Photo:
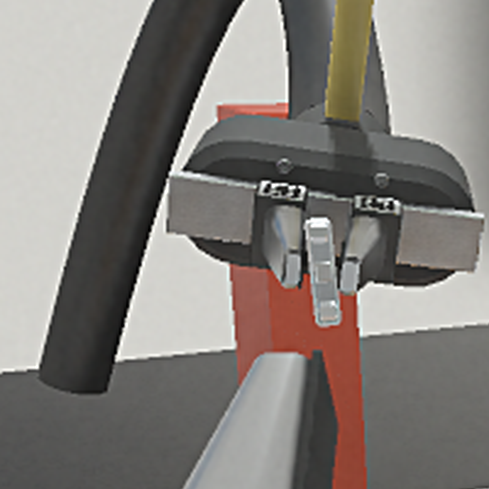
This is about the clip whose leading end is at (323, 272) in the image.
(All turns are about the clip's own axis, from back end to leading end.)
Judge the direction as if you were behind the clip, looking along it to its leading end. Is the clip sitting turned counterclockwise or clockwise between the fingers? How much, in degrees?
12.7° clockwise
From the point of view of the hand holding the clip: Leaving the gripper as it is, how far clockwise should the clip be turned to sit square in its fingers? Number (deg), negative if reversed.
-12.7
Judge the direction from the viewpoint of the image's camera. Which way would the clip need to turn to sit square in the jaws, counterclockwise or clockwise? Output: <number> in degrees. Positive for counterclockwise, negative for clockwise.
-12.7
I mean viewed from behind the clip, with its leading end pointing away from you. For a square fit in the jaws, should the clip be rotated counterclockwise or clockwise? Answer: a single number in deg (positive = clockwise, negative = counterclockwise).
-12.7
